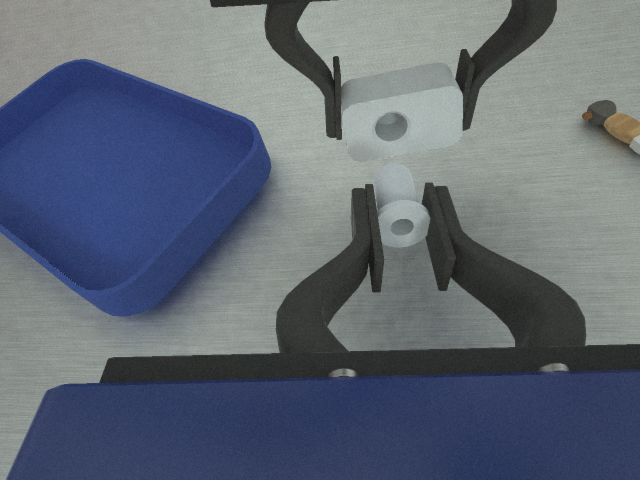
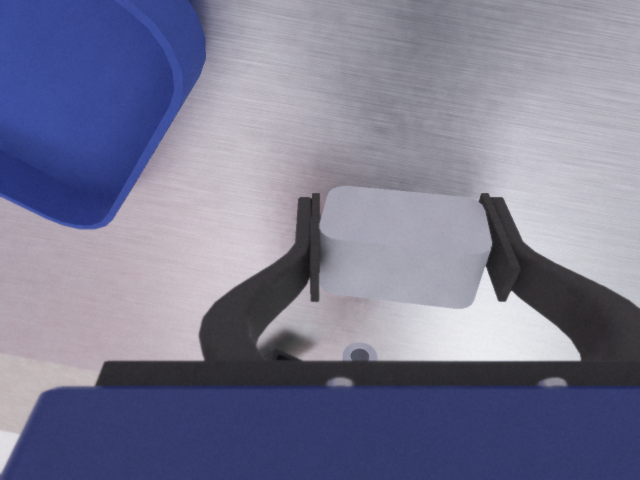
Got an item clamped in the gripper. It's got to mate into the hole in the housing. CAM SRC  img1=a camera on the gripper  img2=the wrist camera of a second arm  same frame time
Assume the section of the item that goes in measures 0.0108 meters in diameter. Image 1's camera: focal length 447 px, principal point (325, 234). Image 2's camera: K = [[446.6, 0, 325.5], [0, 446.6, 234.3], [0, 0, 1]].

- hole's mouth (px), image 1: (391, 129)
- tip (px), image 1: (392, 179)
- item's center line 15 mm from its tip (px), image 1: (399, 214)
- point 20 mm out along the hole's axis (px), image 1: (399, 163)
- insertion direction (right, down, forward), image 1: [-0.02, -0.70, 0.71]
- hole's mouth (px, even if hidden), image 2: (381, 269)
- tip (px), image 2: (360, 356)
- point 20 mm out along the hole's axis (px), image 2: (375, 317)
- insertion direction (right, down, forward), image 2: [0.01, -0.78, -0.62]
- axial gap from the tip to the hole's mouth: 33.2 mm
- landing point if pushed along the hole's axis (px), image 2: (367, 279)
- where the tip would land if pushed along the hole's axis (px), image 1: (380, 118)
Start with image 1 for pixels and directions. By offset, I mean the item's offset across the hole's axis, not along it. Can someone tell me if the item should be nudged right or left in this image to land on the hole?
It should be nudged right.
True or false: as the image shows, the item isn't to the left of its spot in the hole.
False
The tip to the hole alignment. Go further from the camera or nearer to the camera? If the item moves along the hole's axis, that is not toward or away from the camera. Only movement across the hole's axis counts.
further
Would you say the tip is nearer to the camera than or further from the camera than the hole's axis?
nearer
